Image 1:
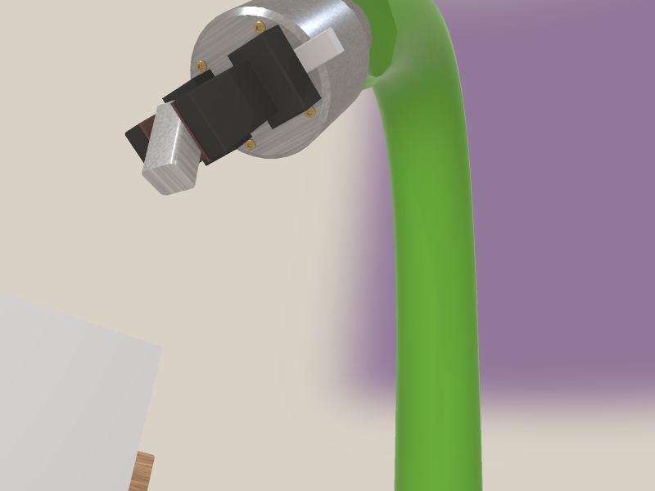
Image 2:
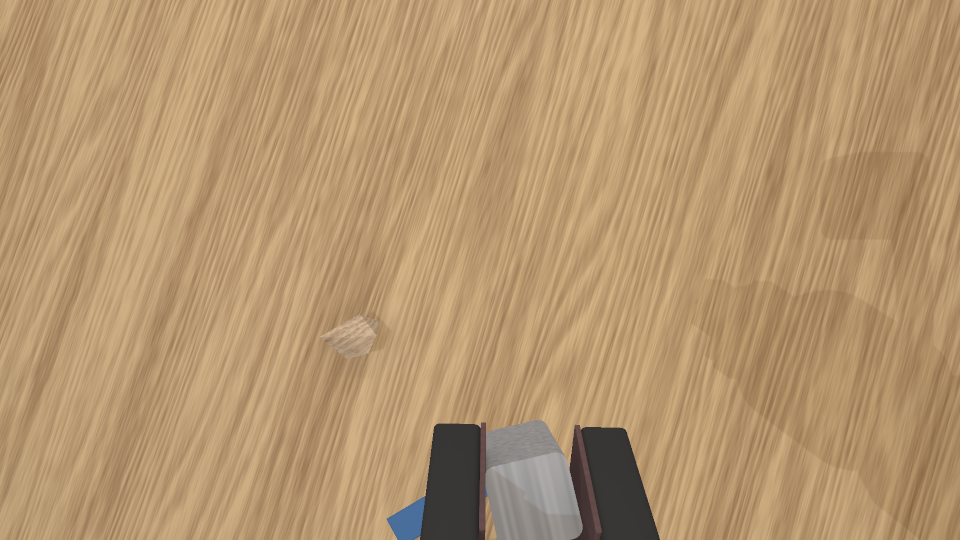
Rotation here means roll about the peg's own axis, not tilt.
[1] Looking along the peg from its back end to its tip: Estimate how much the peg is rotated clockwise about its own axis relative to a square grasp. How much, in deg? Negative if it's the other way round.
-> -14.2
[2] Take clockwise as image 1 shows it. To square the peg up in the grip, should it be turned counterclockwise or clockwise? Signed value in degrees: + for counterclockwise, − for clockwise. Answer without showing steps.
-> 14.2
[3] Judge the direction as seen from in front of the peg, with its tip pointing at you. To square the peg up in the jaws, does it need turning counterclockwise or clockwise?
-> counterclockwise
